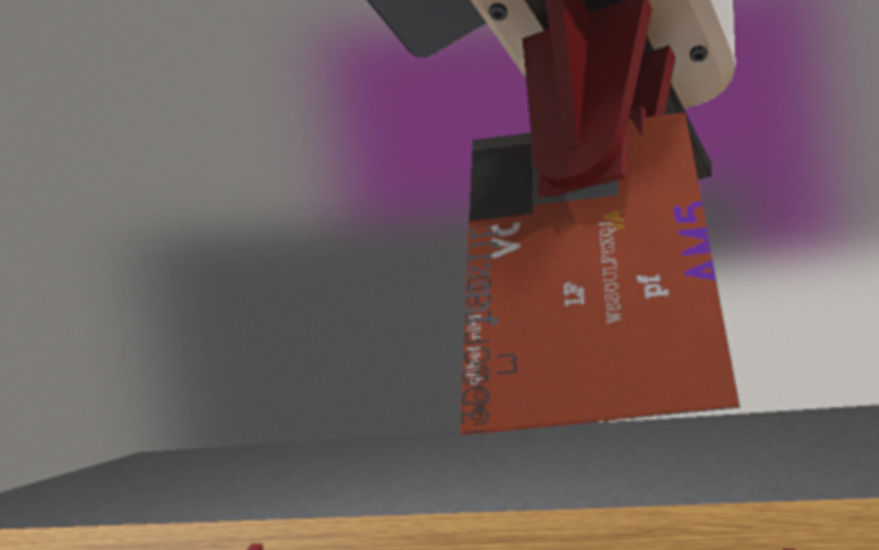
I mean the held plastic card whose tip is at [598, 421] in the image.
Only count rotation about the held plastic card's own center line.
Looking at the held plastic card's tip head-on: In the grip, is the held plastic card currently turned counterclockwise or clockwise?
clockwise
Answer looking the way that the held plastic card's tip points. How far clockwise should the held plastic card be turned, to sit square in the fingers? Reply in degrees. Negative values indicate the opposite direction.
19.8
